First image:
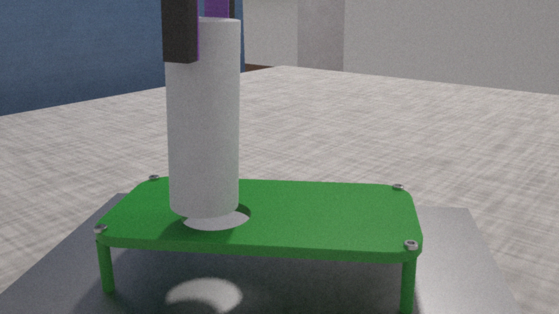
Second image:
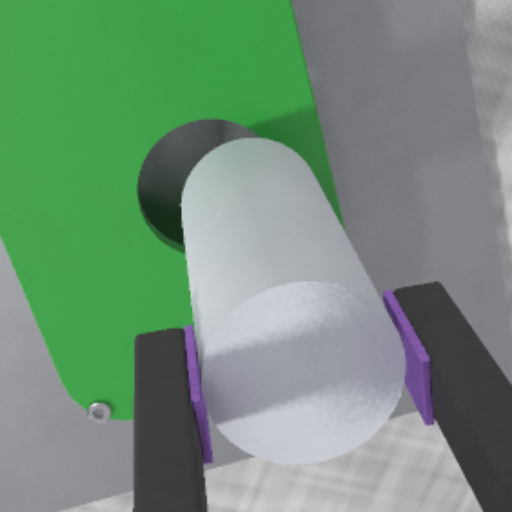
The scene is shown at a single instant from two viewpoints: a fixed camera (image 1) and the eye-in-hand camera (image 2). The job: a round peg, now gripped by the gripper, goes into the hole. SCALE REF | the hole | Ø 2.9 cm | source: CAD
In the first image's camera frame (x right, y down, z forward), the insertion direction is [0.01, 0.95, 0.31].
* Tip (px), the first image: (204, 203)
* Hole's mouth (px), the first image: (216, 214)
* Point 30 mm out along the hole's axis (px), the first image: (212, 145)
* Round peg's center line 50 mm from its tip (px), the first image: (203, 79)
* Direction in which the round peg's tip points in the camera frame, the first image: [-0.04, 0.95, 0.32]
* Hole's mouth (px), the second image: (210, 190)
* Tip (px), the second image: (250, 206)
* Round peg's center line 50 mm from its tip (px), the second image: (283, 311)
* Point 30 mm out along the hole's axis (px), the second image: (223, 250)
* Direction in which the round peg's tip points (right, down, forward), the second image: [-0.06, -0.44, 0.90]
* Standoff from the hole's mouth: 7.8 mm
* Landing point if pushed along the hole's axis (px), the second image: (246, 192)
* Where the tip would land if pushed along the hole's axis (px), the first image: (205, 221)
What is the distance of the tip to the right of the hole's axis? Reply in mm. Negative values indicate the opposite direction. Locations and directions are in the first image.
-4.5
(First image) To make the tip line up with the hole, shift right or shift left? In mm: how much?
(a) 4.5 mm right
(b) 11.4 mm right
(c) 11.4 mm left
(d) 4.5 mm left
a
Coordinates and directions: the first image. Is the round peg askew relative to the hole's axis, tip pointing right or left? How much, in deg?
Left, 3°
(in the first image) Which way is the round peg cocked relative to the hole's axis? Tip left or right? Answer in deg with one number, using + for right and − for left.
-3
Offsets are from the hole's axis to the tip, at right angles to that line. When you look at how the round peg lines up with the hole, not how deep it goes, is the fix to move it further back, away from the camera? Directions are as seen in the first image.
Yes
